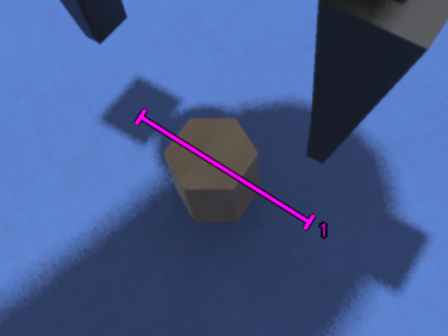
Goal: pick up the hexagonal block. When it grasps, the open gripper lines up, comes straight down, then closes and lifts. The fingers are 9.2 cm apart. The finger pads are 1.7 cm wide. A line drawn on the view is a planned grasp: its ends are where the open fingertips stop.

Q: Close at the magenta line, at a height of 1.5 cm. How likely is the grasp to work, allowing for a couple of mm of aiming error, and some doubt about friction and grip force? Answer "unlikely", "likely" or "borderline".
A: likely
